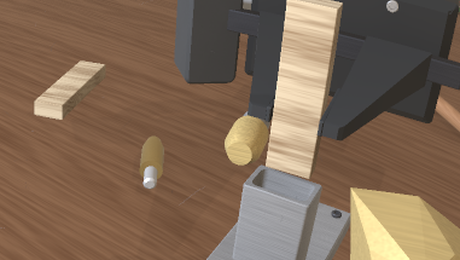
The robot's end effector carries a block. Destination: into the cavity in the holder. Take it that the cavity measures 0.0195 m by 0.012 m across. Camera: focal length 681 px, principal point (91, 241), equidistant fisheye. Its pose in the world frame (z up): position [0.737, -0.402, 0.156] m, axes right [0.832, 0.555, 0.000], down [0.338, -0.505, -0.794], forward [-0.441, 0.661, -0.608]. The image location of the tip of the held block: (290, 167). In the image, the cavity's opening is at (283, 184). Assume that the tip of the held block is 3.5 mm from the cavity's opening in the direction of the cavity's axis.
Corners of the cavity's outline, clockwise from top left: (263, 167), (316, 185), (305, 202), (249, 183)
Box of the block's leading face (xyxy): [265, 156, 315, 179]
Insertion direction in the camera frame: [0.00, 0.79, 0.61]
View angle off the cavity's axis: 59°
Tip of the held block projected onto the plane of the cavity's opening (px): (288, 176)
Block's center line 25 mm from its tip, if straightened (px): (302, 99)

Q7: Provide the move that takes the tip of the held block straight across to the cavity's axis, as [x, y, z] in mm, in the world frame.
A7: [0.3, -6.1, 0.0]

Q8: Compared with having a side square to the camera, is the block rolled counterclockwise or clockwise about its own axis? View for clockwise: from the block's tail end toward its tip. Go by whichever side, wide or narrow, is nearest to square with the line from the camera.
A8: Clockwise

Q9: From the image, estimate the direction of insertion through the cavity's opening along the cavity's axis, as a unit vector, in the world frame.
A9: [0.00, 0.00, -1.00]

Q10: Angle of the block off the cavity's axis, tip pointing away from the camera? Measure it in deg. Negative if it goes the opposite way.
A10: 0

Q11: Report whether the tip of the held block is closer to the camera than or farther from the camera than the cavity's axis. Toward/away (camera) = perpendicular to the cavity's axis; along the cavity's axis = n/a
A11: Farther

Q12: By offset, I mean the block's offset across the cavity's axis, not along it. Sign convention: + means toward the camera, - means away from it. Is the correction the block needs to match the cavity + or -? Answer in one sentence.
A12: The correction is +.

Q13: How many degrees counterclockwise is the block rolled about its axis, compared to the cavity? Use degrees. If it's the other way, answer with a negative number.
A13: 4

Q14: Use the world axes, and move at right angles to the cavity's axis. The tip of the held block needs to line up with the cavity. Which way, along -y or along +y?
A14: -y

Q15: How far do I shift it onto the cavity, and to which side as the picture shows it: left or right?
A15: 1.2 mm to the left

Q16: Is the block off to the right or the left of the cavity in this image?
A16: The right
